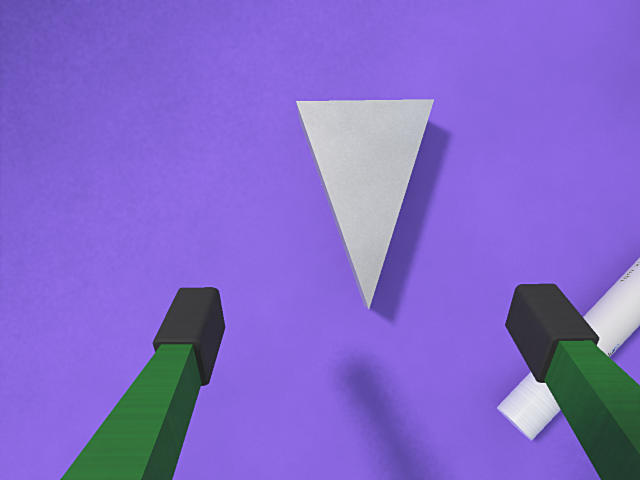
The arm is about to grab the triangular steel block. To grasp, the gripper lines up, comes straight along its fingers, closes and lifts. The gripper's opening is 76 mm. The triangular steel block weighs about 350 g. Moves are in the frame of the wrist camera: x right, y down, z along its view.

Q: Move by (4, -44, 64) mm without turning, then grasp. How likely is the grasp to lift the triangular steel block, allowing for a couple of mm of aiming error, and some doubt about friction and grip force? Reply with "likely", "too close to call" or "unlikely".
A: likely
